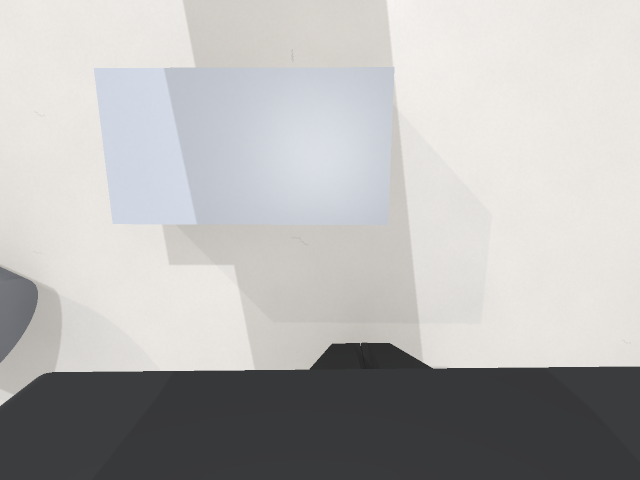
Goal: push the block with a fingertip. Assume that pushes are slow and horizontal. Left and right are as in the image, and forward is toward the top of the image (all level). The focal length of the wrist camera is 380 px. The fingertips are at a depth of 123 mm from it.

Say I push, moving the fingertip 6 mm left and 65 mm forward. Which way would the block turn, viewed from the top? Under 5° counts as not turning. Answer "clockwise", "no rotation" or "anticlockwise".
anticlockwise

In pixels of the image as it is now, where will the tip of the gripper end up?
(345, 159)

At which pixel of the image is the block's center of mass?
(256, 150)
